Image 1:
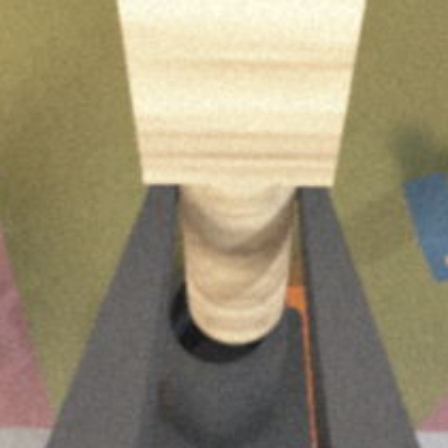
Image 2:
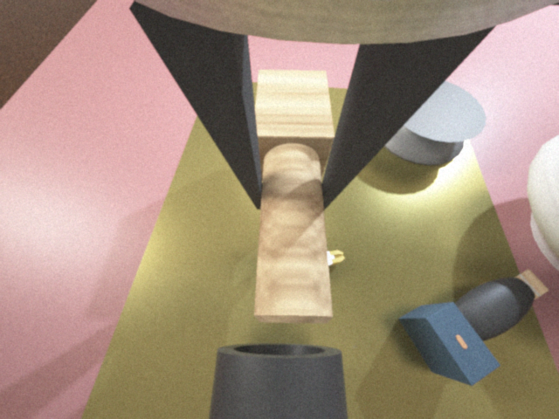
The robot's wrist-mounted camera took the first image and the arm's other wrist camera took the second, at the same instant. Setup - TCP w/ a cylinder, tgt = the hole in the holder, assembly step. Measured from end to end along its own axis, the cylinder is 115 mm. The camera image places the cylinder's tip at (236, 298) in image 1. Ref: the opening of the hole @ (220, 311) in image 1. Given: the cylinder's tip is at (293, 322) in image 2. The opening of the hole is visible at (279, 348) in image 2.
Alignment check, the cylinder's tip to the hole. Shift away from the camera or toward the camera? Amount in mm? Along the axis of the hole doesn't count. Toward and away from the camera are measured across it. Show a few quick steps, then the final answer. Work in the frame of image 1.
Image 1: tip at (236, 298), hole at (220, 311)
Image 2: tip at (293, 322), hole at (279, 348)
Let g be the gap along the axis, d the offset away from image 1's camera, and s the offset to the right in image 1
s ≈ 4.5 mm
In image 1 it looks 3.2 mm out along the axis: 0.47 g + 0.88 d - 0.02 s = 3.2
In image 2 it looks 7.6 mm out along the axis: 1.0 g + 0.1 d = 7.6
Solving: g = 7.6 mm, d = -0.3 mm
Final answer: 0.3 mm away
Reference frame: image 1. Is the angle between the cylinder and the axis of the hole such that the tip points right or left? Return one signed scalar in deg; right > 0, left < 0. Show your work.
Tip at (236, 298)
50 mm back along its center line: (238, 180)
If it were straight, that would be at (238, 181)
The difference has a component of 0.1 px right
At about 4.39 px/mm, that's 0.1 / 4.39 = 0.0 mm
Its tail end leans asin(0.0 / 50) = 0° that way
Final answer: 0
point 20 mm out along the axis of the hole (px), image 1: (220, 273)
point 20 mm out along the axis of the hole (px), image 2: (280, 284)
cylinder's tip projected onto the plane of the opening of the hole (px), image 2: (293, 349)
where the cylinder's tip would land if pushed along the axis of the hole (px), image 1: (236, 312)
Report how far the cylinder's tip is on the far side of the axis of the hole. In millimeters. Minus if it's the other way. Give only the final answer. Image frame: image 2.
0.0
